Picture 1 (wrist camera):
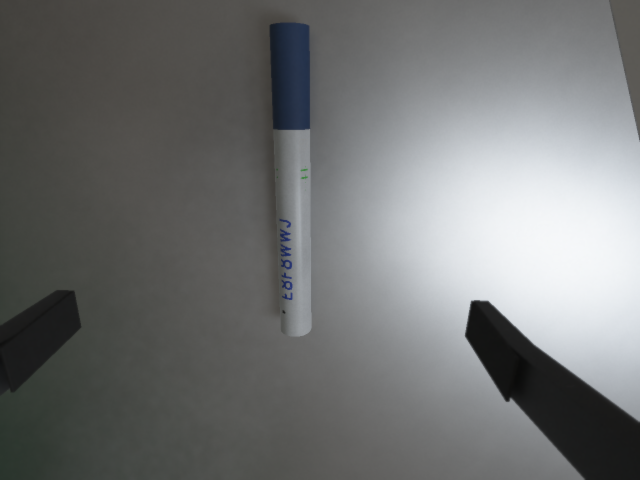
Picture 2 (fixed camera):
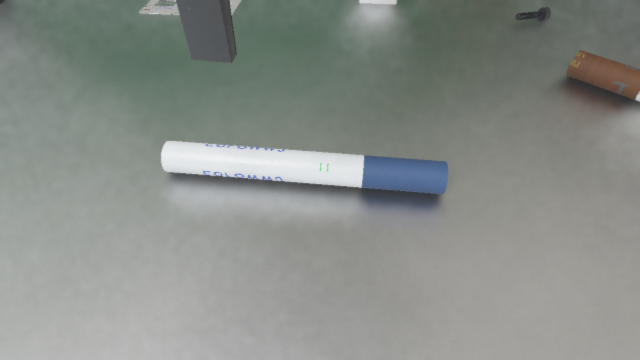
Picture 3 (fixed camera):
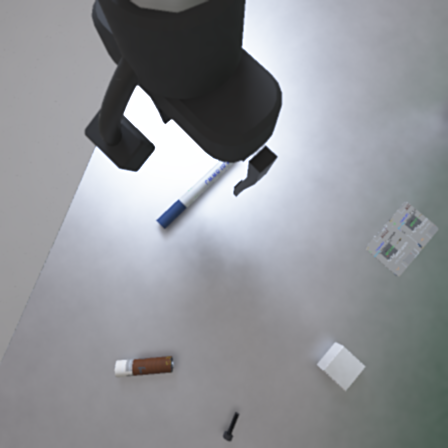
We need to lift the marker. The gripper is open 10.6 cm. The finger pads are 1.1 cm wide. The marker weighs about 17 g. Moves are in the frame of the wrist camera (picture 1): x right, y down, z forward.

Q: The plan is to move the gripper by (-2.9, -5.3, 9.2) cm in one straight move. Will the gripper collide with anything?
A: Yes.
